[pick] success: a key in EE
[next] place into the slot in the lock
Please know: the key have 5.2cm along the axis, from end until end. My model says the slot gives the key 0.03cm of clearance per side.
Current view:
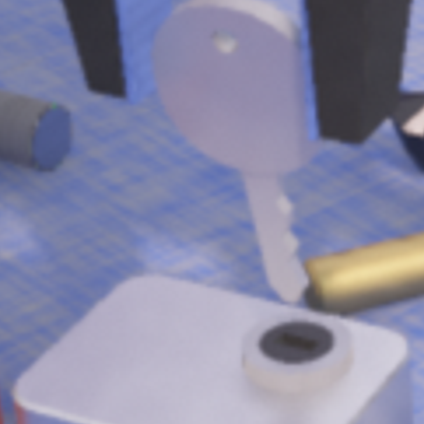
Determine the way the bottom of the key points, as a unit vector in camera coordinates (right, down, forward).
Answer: [0.19, 0.77, 0.61]
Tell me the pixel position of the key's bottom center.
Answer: [293, 298]
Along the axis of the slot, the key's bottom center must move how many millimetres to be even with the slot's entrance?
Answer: 8.0 mm
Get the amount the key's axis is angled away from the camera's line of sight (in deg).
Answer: 54.7
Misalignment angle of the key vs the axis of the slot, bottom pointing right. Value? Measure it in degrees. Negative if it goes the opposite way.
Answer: 7.7
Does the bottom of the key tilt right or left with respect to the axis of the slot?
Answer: right
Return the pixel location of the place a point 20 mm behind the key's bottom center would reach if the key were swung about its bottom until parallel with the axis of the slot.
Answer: [285, 183]
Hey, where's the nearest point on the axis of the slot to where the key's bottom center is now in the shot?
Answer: [293, 298]
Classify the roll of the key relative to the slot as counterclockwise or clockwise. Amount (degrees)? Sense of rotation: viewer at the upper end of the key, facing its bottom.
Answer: Hard to tell from this view: somewhere between 9.0° clockwise and 30.0° counterclockwise. I'd look again from closer, or from another side.
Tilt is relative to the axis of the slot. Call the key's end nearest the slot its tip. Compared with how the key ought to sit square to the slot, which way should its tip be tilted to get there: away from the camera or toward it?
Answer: Toward it
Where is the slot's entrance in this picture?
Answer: [296, 342]
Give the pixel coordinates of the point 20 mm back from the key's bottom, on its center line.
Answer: [268, 190]
